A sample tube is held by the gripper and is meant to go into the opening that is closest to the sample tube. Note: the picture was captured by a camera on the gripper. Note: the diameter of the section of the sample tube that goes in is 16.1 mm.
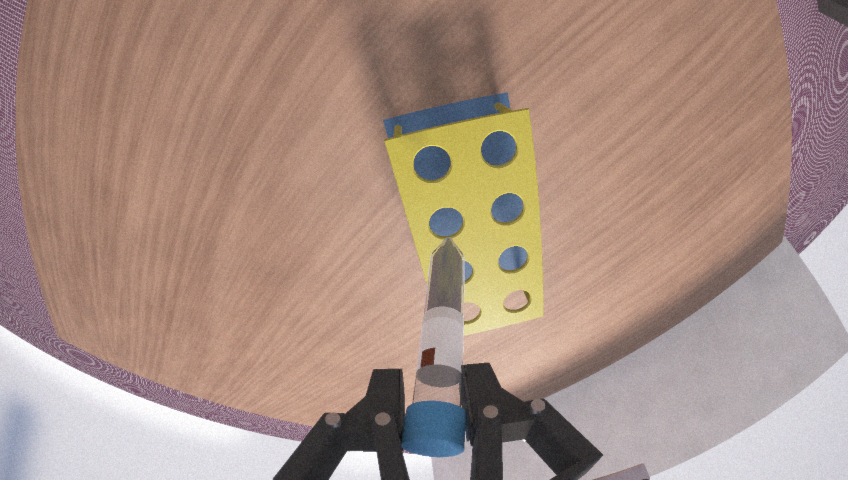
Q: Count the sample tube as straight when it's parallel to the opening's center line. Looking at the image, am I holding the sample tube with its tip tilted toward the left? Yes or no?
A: No
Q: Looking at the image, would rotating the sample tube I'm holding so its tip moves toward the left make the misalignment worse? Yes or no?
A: No
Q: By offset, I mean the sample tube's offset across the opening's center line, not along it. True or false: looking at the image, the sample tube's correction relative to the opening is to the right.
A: True
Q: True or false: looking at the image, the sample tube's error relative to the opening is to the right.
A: False
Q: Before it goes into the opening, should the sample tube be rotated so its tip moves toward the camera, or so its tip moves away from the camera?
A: It should be rotated so its tip moves away from the camera.
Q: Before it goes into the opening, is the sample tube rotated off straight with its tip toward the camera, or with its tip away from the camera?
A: It's rotated with its tip toward the camera.
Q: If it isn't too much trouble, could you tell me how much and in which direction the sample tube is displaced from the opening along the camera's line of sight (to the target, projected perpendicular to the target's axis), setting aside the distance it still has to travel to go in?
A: 4.0 mm toward the camera
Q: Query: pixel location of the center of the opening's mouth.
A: [446, 223]
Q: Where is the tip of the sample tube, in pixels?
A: [448, 240]
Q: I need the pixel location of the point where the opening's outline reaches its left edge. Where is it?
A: [429, 227]
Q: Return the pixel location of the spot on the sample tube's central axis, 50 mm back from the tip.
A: [443, 317]
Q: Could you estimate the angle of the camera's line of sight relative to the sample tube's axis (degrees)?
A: 38°
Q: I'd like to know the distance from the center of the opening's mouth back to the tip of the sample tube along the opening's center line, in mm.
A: 24.5 mm
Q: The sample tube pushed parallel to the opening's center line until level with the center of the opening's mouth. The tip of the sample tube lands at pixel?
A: [443, 217]
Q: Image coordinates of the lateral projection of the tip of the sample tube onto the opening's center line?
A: [451, 246]
